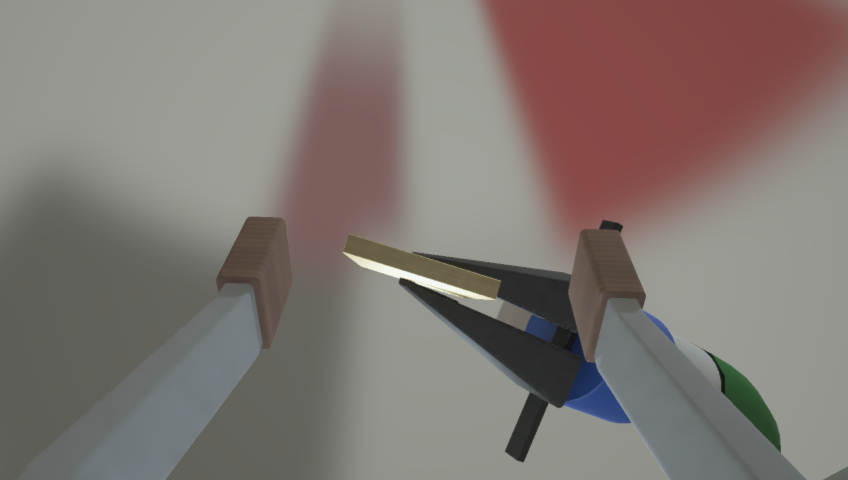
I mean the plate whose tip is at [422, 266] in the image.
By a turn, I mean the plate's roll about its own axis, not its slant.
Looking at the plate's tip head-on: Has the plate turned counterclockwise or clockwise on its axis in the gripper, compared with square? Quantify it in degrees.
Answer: counterclockwise, 7°
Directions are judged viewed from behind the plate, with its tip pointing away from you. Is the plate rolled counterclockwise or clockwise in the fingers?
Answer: clockwise
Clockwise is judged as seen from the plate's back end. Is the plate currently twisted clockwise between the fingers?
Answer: yes
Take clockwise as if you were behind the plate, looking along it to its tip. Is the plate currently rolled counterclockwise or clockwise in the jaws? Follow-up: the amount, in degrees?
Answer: clockwise, 7°
